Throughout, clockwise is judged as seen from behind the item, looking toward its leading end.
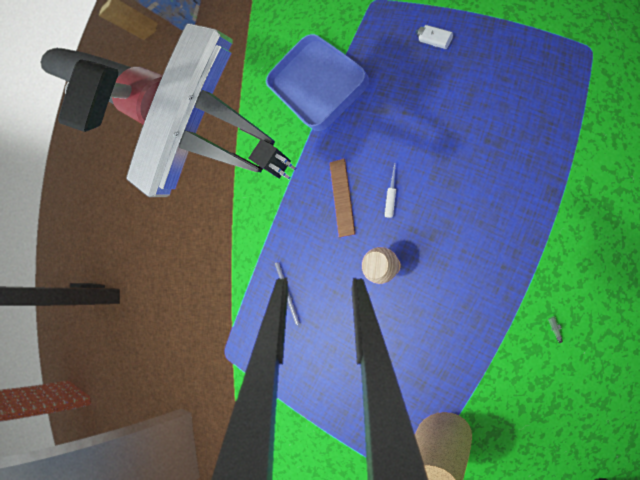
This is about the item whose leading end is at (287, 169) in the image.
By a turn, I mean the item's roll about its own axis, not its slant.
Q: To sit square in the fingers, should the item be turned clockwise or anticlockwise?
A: clockwise
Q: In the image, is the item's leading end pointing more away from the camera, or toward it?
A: toward
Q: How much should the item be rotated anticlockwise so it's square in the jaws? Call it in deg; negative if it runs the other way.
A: -14
